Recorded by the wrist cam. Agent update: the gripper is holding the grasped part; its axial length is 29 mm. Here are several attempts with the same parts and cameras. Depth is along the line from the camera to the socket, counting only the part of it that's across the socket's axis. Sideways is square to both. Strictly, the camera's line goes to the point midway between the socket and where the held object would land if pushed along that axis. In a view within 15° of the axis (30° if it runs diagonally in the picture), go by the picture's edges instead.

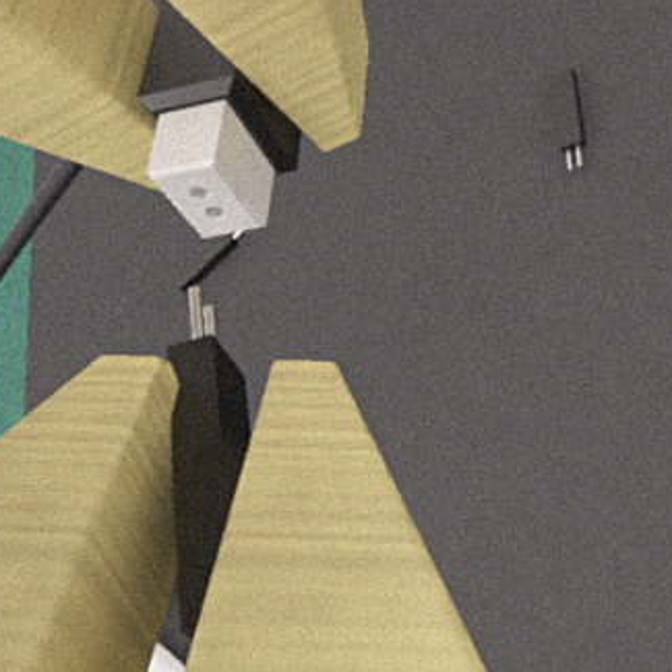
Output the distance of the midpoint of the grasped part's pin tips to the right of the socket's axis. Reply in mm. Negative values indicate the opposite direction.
1.0
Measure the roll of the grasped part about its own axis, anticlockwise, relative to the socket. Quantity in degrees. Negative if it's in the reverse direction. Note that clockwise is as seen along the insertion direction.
-5.9
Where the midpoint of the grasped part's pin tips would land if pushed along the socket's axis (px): (220, 204)

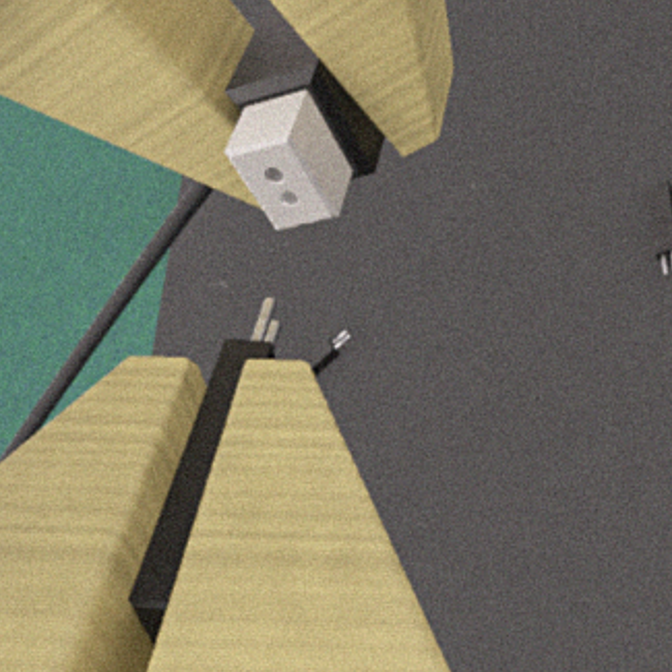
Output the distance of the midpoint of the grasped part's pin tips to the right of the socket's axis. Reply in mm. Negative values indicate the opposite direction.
2.8
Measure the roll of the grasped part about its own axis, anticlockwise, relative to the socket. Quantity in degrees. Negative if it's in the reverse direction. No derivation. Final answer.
-20.5
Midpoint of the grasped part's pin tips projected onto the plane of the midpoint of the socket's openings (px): (301, 229)

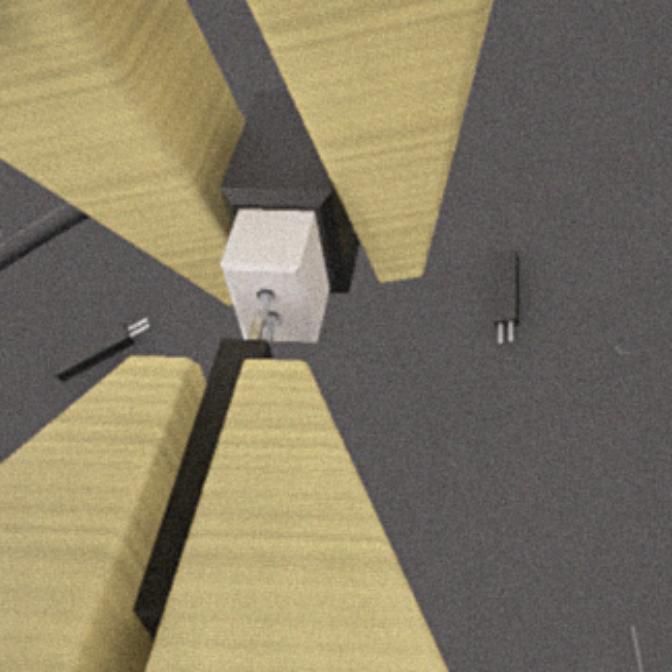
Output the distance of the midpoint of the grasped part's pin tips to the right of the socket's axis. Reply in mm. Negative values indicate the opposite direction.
0.0
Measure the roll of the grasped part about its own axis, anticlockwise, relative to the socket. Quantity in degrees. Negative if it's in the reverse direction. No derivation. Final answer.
0.0
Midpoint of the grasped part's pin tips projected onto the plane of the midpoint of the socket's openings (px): (270, 307)

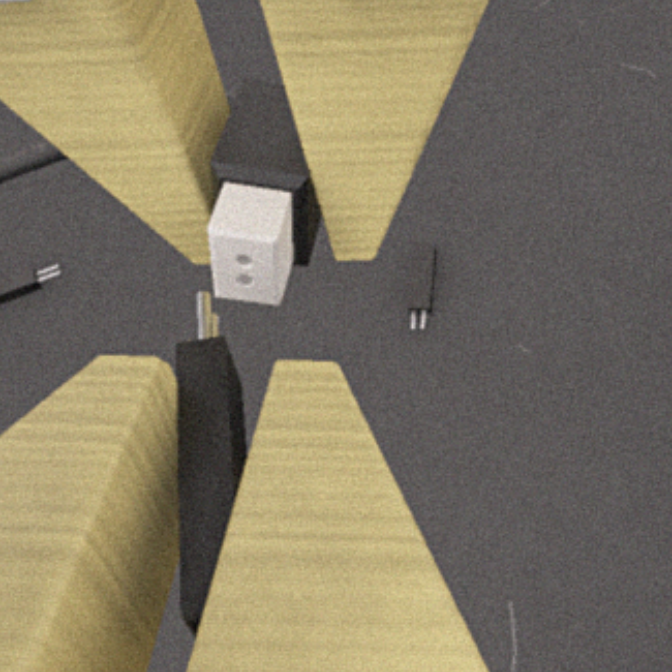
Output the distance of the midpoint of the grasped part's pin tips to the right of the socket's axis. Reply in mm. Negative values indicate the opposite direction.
-2.0
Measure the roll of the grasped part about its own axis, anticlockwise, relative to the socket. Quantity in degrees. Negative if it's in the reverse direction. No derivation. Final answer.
9.3
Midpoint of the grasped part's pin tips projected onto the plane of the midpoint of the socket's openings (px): (238, 219)
